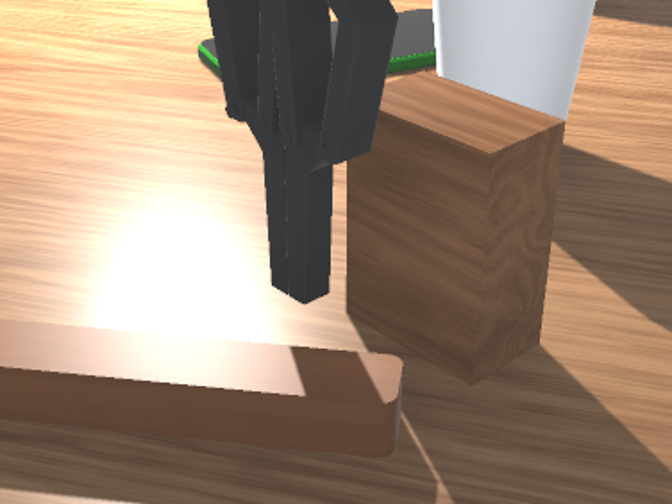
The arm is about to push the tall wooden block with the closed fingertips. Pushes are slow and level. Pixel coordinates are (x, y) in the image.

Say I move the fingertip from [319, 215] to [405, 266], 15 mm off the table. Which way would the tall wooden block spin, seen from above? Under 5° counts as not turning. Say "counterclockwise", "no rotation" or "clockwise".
no rotation
